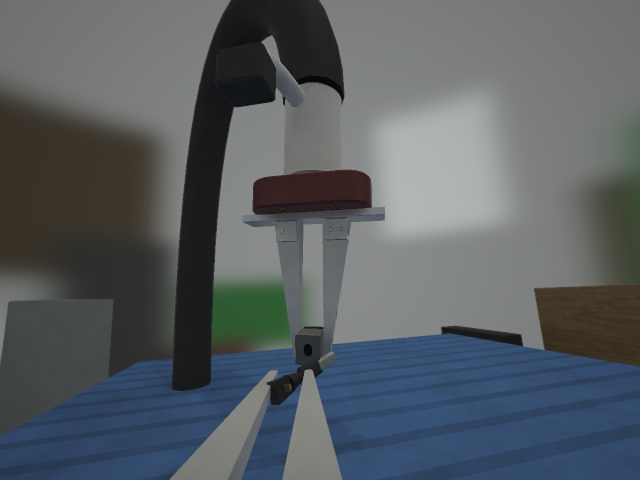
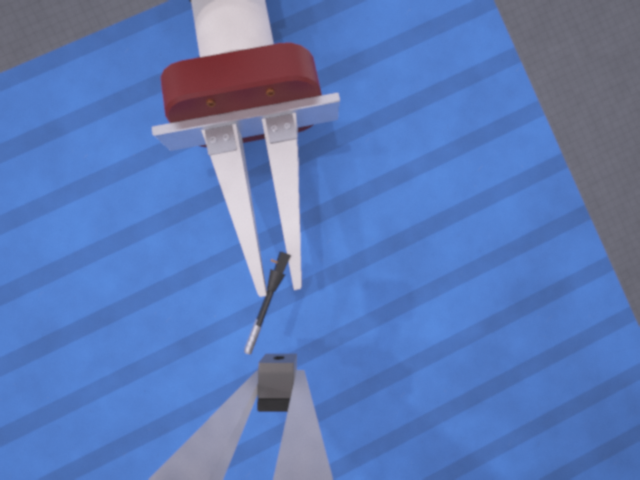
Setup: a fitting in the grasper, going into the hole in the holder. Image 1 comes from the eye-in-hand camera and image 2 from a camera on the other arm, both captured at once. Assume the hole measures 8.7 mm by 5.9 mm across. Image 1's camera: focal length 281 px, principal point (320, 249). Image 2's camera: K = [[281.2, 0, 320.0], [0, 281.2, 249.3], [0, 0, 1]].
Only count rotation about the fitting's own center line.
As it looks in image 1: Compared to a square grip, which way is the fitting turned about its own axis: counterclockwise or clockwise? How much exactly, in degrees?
Counterclockwise, 16°
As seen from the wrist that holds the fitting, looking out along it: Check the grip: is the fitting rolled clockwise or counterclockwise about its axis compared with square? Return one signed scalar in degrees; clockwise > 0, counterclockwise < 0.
-16
